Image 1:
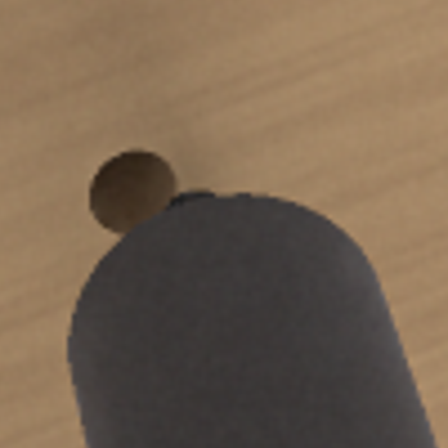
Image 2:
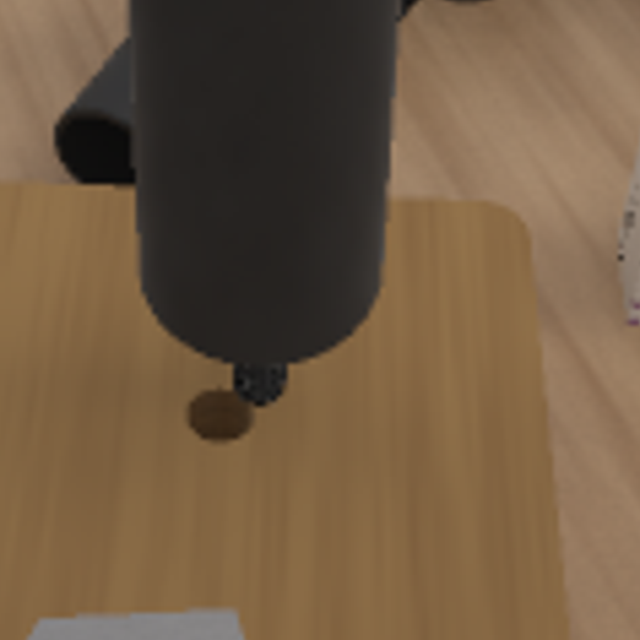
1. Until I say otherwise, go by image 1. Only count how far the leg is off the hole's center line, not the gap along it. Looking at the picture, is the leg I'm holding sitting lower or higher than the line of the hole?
lower
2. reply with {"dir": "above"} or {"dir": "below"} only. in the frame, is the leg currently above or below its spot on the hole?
{"dir": "below"}
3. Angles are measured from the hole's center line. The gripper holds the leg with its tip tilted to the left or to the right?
The tip is tilted to the right.
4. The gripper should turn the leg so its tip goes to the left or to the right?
So the tip goes to the left.
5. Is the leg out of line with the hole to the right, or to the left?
right
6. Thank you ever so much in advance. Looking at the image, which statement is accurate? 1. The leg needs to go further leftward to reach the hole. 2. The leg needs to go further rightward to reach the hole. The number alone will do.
1
